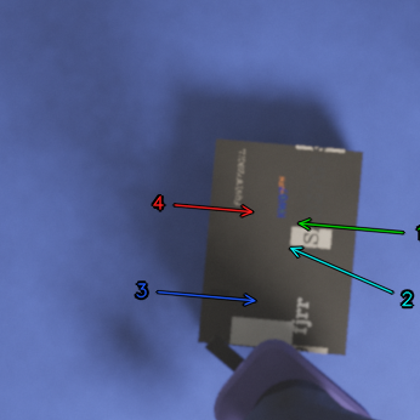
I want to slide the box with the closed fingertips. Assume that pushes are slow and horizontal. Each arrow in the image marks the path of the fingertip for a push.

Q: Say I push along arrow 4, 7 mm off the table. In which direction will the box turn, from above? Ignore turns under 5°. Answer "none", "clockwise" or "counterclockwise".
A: clockwise
